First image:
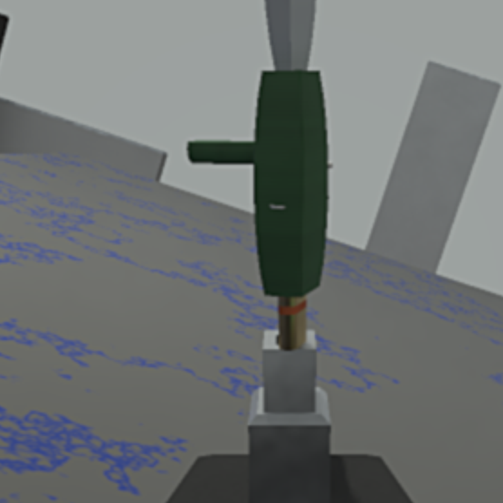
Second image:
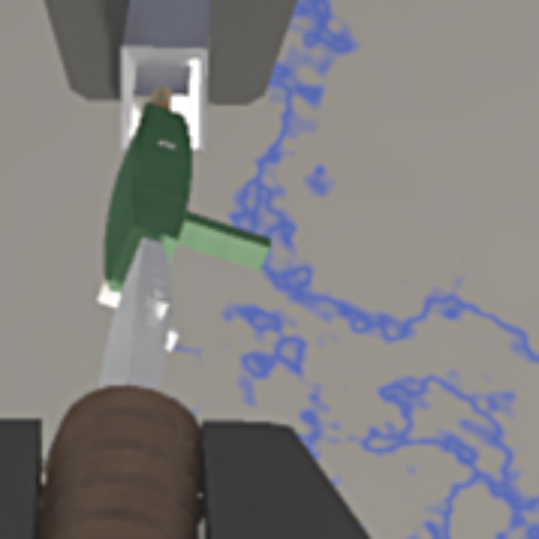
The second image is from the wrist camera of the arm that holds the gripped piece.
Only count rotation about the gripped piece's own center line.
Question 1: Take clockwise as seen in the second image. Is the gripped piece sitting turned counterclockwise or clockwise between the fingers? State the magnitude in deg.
18° clockwise
